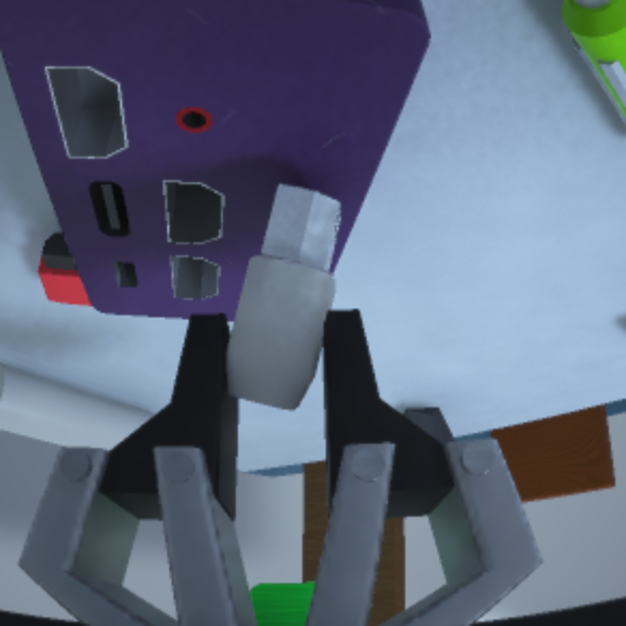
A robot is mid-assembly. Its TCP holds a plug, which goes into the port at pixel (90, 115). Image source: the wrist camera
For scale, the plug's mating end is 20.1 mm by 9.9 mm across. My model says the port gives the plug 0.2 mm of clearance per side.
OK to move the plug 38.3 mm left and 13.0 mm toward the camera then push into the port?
No. Tilt the plug's back end 9.5 degrees right and 21.3 degrees toward the camera, pivoting on its tip. Twist it 10.3 degrees clockwise, as seen from its back end. Then make that move, and guide it straight in.
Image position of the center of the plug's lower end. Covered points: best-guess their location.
(312, 207)
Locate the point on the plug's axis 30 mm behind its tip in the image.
(271, 376)
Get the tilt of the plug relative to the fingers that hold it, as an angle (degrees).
29.5 degrees
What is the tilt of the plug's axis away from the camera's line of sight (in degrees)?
74.2 degrees
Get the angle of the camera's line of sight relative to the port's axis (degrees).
48.3 degrees
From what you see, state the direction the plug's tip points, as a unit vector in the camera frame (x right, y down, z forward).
[0.24, -0.97, 0.09]
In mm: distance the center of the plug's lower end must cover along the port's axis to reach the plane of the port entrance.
4.3 mm
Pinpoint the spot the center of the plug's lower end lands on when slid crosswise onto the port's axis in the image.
(84, 136)
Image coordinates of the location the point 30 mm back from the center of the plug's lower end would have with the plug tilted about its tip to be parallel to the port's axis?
(314, 371)
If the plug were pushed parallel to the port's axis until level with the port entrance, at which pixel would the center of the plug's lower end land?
(311, 187)
